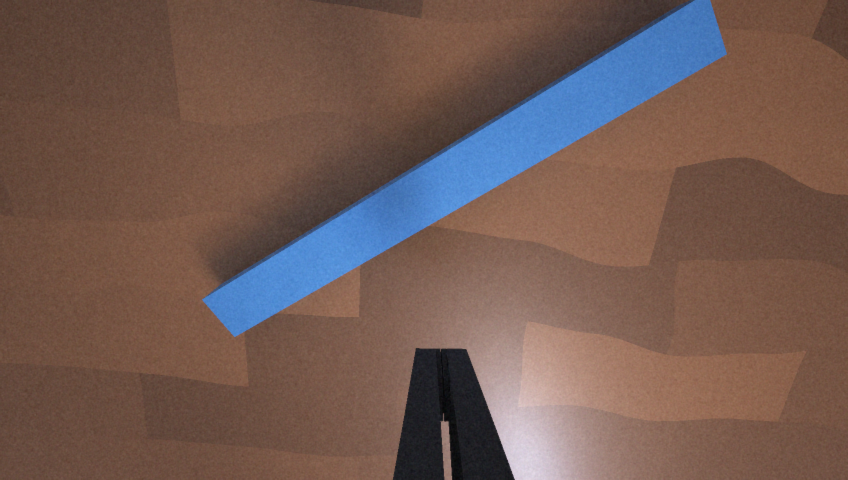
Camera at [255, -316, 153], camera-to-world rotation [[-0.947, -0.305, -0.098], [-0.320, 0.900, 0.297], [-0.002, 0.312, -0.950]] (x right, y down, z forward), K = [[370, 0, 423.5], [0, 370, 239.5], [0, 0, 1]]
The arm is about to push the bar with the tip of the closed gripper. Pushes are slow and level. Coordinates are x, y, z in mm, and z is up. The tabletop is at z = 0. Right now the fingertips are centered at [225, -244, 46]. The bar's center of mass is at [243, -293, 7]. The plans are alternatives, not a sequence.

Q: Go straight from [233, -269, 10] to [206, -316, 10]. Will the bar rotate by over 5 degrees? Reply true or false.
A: false

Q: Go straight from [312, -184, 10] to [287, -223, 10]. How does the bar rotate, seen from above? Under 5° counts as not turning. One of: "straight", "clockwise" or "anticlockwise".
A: straight

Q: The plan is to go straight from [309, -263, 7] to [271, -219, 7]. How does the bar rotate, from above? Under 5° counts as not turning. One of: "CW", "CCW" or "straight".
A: CCW

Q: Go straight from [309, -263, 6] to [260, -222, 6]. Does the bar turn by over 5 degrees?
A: Yes

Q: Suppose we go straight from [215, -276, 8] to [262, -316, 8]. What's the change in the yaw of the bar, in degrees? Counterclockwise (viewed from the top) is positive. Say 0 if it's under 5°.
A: 20

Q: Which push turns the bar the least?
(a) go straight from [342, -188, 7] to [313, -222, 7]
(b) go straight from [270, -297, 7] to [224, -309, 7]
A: (a)

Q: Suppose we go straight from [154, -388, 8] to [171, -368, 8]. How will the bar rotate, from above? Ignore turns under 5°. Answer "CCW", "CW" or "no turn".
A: no turn
